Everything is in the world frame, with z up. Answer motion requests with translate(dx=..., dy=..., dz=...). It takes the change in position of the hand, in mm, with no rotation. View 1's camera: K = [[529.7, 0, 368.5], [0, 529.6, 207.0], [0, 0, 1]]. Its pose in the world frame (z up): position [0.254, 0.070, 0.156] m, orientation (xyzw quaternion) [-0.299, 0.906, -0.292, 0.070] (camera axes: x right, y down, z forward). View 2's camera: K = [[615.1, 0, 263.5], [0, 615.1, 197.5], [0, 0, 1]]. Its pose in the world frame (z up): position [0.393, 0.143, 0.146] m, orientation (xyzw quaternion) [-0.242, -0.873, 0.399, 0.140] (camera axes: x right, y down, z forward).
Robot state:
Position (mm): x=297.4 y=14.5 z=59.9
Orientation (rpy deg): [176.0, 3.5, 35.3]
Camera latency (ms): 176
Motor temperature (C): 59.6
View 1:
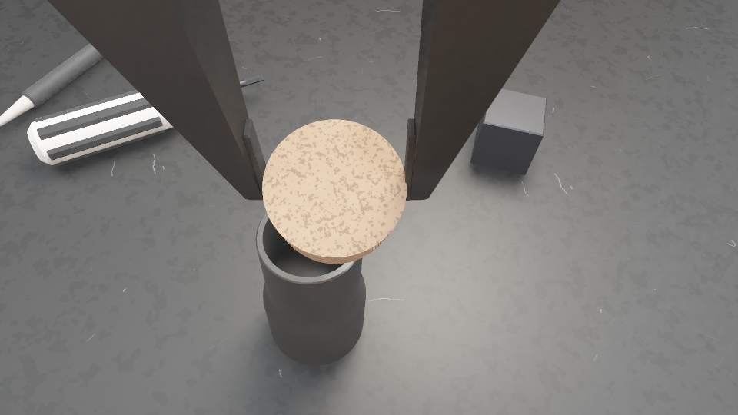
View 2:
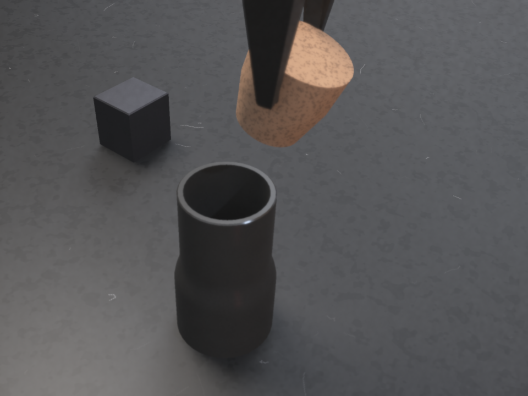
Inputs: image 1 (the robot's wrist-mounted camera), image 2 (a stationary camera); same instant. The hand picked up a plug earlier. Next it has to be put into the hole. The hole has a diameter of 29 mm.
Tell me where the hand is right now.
x=297.4 y=14.5 z=59.9

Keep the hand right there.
translate(dx=0.0, dy=0.0, dz=0.0)

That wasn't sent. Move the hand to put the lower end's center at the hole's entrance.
translate(dx=12.6, dy=-3.2, dz=-25.0)
